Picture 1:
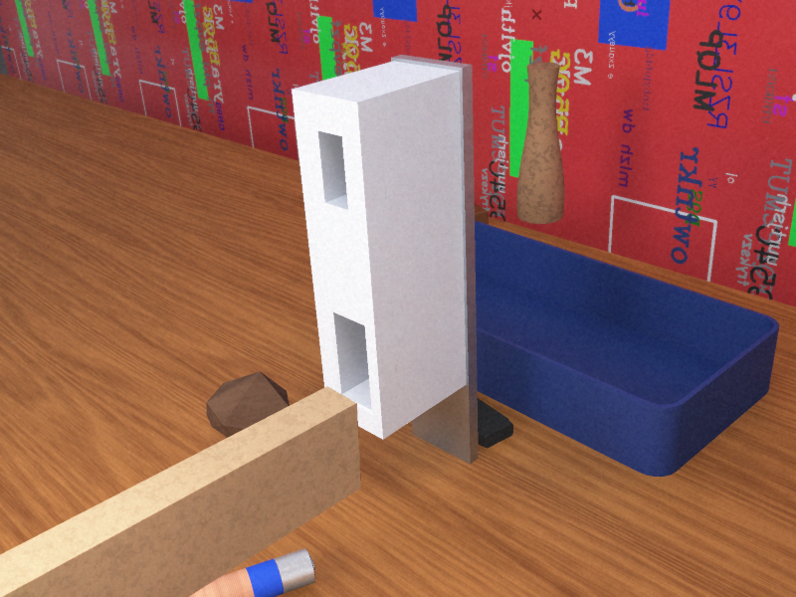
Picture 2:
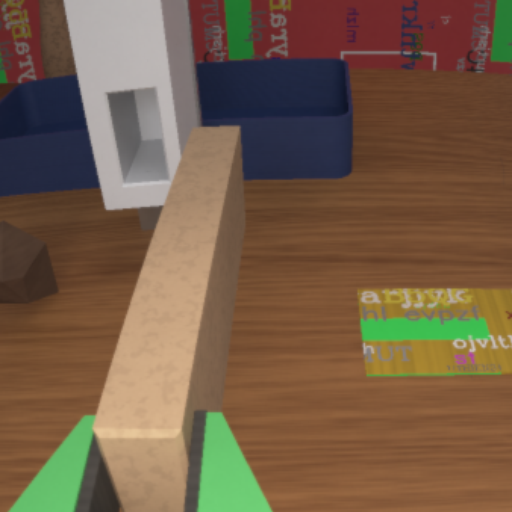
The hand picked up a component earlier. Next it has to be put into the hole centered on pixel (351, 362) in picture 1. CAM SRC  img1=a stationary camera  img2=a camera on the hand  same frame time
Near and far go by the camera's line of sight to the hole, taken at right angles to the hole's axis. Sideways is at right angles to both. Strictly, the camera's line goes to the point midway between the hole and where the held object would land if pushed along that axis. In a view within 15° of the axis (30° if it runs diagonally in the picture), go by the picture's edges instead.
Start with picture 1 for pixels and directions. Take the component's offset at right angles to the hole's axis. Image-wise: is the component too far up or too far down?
Too far down

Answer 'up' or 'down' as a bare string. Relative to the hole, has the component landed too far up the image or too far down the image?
down

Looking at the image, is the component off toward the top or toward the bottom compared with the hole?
It's off toward the bottom of the image.

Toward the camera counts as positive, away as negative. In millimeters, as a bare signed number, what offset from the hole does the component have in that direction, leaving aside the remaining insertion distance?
26.3

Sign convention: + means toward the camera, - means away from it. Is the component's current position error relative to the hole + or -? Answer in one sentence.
The error is +.

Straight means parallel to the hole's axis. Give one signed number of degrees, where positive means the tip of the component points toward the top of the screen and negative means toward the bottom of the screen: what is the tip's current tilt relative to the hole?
-2

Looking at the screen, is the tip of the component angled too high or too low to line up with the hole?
Too low
